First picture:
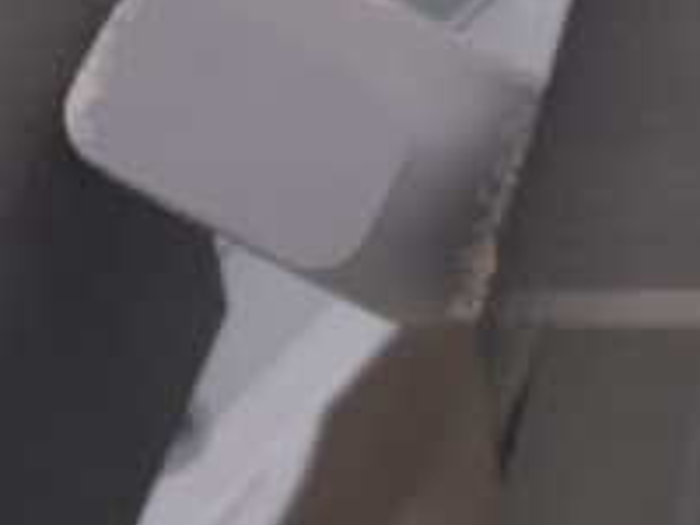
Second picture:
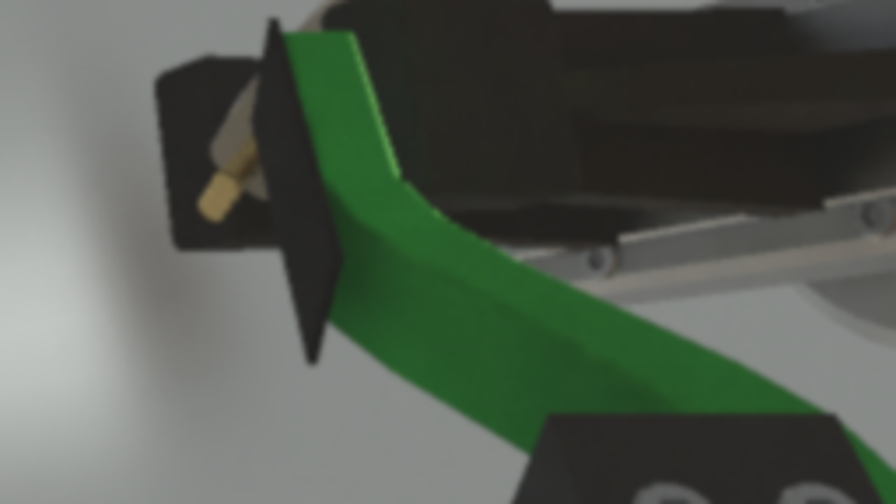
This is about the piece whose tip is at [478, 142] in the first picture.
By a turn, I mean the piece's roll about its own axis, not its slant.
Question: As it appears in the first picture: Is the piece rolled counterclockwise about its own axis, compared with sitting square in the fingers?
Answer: No
